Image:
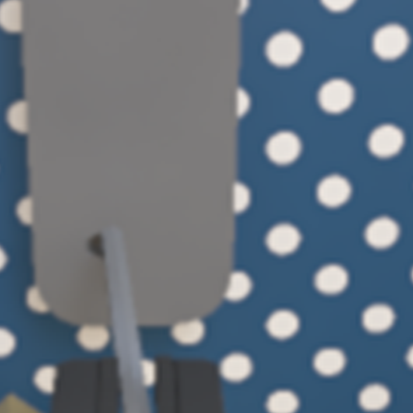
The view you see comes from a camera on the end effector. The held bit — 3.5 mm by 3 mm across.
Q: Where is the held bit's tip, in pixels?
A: [111, 235]
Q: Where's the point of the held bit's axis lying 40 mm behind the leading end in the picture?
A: [131, 379]
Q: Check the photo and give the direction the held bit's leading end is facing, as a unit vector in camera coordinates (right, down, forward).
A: [-0.05, -0.46, 0.89]
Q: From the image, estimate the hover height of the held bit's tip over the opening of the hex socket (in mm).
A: 1 mm
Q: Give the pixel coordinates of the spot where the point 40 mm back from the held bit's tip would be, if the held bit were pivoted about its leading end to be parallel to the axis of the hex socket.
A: [119, 379]
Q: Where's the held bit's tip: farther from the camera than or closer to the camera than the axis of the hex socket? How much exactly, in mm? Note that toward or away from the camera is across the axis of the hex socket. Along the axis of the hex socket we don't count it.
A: closer, 2 mm
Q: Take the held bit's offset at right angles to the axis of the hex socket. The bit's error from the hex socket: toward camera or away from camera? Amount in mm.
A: Toward camera, 2 mm.
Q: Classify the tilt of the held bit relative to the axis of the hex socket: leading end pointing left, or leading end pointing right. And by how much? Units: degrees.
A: left, 2°
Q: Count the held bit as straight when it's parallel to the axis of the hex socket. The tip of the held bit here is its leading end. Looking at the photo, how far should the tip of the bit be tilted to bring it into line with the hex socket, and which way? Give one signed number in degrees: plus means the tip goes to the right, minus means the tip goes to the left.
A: 2°
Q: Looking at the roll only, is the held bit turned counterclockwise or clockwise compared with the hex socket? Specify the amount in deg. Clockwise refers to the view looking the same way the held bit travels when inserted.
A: Can't tell exactly from this view: somewhere between 13° clockwise and 27° counterclockwise. I'd look again from closer, or from another side.
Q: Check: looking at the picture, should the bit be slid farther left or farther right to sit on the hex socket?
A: Farther left
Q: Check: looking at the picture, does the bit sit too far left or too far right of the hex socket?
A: Too far right
